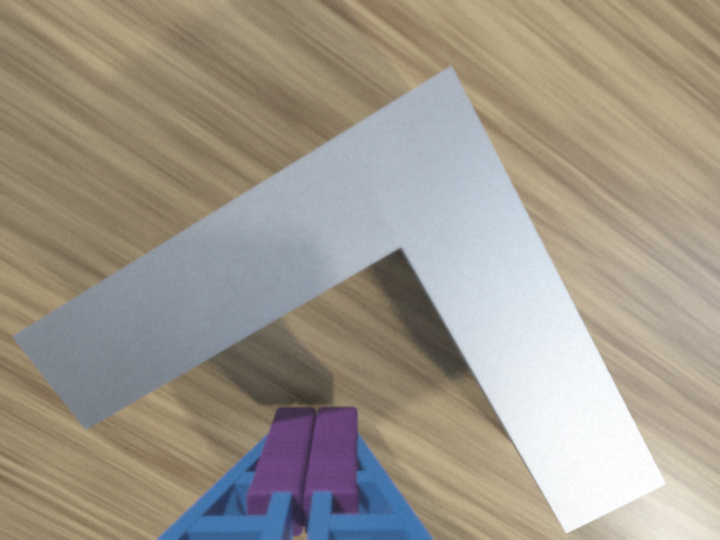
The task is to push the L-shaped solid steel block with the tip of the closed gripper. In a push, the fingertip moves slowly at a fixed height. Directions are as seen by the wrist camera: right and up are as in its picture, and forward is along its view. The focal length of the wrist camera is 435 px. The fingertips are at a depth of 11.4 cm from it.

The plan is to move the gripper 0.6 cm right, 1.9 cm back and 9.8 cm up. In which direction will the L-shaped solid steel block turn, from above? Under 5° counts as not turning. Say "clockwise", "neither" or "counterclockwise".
clockwise

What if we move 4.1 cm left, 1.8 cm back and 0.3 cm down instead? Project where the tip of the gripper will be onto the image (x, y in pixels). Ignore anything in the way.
(125, 466)
